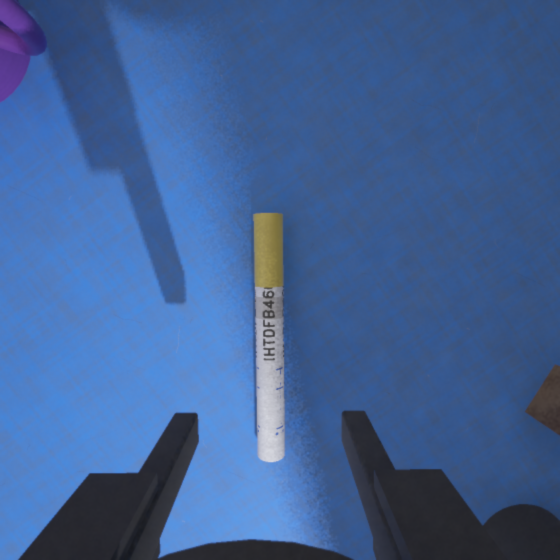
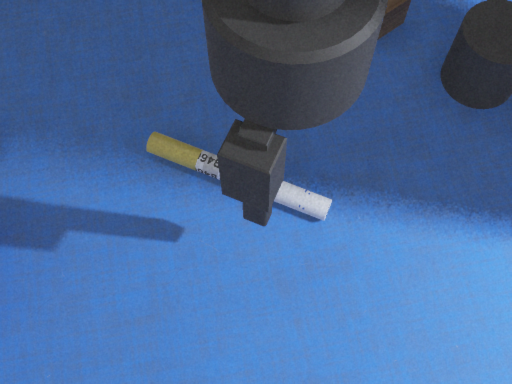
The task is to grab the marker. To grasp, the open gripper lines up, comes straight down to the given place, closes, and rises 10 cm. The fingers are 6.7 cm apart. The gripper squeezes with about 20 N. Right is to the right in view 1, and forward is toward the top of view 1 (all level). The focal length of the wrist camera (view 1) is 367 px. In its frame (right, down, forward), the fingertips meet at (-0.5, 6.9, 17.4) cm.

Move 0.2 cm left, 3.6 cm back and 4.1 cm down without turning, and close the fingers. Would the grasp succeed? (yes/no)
yes

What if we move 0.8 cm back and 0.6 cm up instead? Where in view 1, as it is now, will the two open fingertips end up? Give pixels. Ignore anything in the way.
(196, 449) and (342, 447)

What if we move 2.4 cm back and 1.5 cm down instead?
(206, 457) and (335, 455)

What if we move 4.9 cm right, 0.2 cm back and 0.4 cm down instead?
(301, 427) and (439, 425)

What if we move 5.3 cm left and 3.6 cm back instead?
(89, 499) and (228, 497)
